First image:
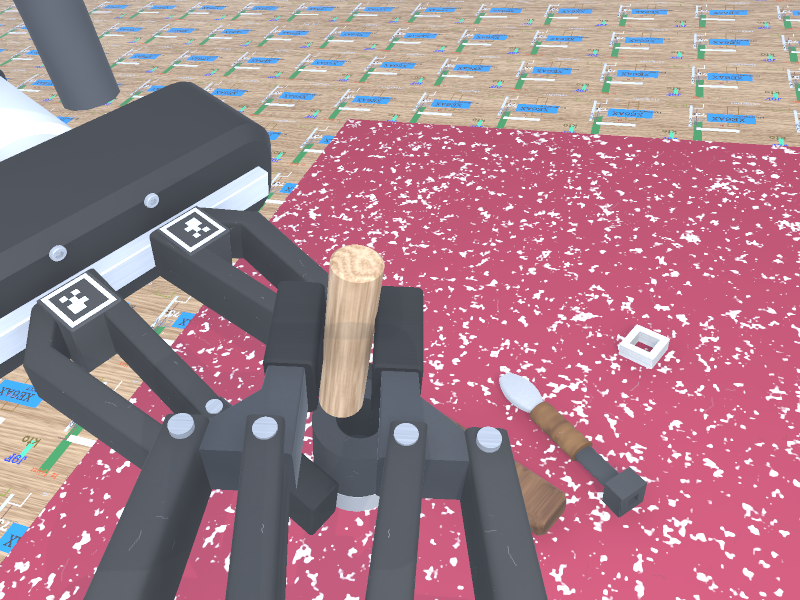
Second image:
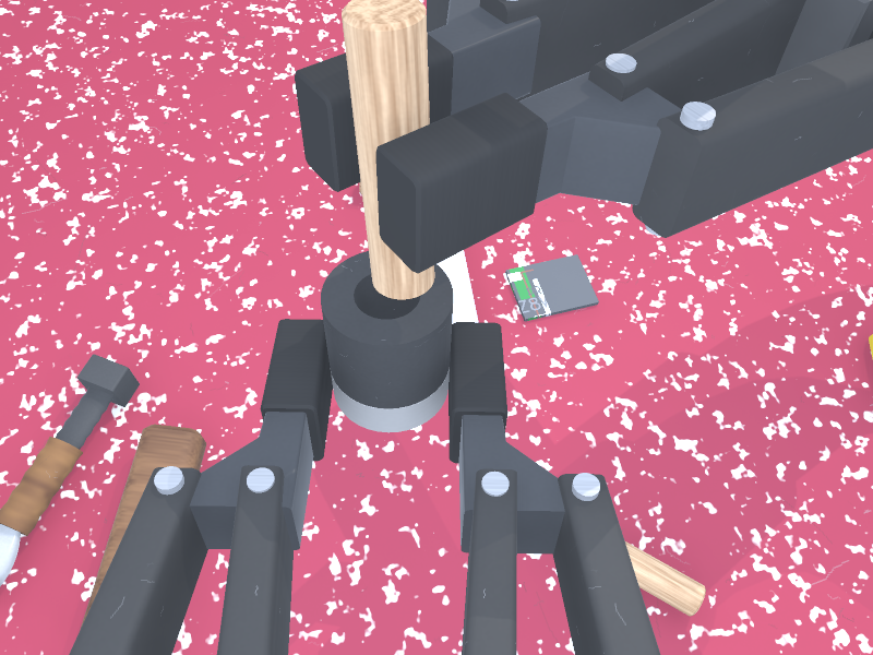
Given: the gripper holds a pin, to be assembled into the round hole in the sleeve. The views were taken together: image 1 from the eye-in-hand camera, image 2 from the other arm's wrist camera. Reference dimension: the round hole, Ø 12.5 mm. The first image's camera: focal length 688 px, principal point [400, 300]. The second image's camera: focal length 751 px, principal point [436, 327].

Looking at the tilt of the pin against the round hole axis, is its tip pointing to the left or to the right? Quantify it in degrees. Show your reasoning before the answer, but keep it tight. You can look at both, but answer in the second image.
Tip at [403, 280]
30 mm back along its center line: [392, 131]
If it were straight, that would be at [400, 135]
The difference has a component of 8.0 px to the left
At about 6.86 px/mm, that's 8.0 / 6.86 = 1.2 mm
Its tail end leans asin(1.2 / 30) = 2° that way, so its tip points to the right
So: Right, 2°

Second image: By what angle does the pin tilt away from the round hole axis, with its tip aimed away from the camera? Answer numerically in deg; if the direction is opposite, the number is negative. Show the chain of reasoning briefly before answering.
Tip at [403, 280]
30 mm back along its center line: [392, 131]
If it were straight, that would be at [400, 135]
The difference has a component of 5.0 px further from the camera
At about 4.04 px/mm, that's 5.0 / 4.04 = 1.2 mm
Its tail end leans asin(1.2 / 30) = 2° that way, so its tip points nearer to the camera
So: -2

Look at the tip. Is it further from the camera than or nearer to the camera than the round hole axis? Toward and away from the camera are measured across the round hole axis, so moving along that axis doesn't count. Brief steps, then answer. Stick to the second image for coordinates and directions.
The second image: tip at [403, 280], round hole at [387, 294]
The first image: tip at [341, 400], round hole at [360, 417]
Let g be the gap along the axis, d the offset away from the second image's camera, and s the offset to the right in the second image
s ≈ 3.0 mm
In the second image it looks 2.4 mm out along the axis: 0.69 g + 0.73 d - 0.01 s = 2.4
In the first image it looks 3.9 mm out along the axis: 0.55 g - 0.47 d - 0.69 s = 3.9
Solving: g = 7.6 mm, d = -3.8 mm
So: Nearer
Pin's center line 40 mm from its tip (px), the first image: [354, 289]
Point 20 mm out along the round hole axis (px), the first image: [362, 370]
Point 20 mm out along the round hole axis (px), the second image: [383, 211]
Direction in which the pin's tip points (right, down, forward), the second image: [0.02, 0.68, 0.73]
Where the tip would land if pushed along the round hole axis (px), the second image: [404, 309]
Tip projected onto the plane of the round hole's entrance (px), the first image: [340, 417]

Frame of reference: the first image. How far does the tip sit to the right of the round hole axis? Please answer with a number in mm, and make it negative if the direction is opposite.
-5.0

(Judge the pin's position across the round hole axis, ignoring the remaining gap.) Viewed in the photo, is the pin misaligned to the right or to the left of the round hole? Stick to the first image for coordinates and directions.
Left
